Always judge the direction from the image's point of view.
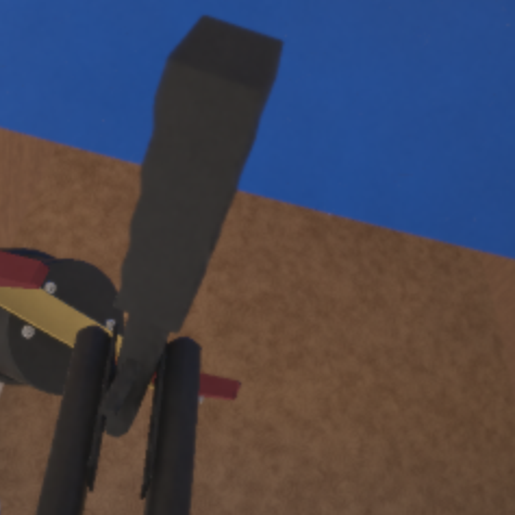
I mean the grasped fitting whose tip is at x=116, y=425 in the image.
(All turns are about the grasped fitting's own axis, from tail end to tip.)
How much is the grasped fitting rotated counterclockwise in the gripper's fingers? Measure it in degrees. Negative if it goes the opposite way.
-17

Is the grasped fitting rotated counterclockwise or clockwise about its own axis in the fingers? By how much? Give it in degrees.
clockwise, 17°
